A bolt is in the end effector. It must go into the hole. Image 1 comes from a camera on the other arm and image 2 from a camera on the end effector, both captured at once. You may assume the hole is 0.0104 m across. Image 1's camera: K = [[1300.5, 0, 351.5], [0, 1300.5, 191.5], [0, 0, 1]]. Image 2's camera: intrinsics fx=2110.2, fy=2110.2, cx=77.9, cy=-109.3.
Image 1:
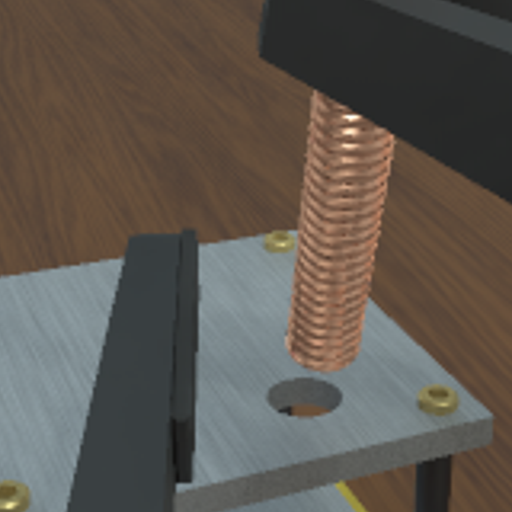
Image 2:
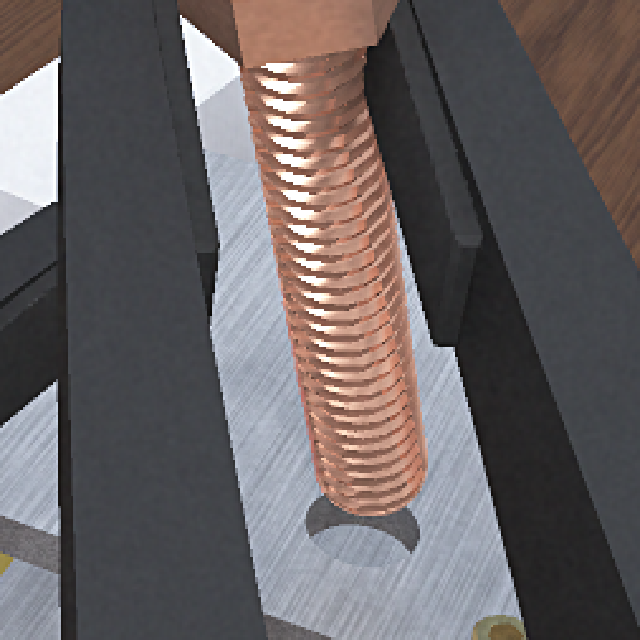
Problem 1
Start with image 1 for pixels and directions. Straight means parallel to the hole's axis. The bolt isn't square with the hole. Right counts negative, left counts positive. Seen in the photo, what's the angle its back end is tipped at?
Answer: -4.5°

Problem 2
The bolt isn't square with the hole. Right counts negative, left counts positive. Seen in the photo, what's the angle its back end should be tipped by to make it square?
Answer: 4.5°

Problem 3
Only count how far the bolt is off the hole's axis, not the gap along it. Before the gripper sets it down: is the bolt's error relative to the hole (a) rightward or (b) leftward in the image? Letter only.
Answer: a

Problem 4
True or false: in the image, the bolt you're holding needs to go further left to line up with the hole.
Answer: True

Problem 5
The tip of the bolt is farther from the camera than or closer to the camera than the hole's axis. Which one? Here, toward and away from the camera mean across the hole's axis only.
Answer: Closer

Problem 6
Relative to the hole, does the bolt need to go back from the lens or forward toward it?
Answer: Back from the lens, 2.2 mm.

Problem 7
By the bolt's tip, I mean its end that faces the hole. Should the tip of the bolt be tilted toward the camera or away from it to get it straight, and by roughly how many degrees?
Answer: Toward the camera, 19.3°

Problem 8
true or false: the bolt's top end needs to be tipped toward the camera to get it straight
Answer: false
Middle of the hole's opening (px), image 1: (304, 396)
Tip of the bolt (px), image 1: (322, 346)
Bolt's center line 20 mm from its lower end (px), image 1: (337, 235)
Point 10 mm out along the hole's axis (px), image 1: (305, 331)
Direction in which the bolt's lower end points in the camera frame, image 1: [-0.11, 0.75, 0.65]
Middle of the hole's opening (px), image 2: (362, 526)
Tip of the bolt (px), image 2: (372, 470)
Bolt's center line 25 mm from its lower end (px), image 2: (343, 291)
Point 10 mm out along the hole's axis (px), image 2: (371, 438)
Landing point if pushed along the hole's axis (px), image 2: (363, 550)
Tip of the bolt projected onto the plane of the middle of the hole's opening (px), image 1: (321, 405)
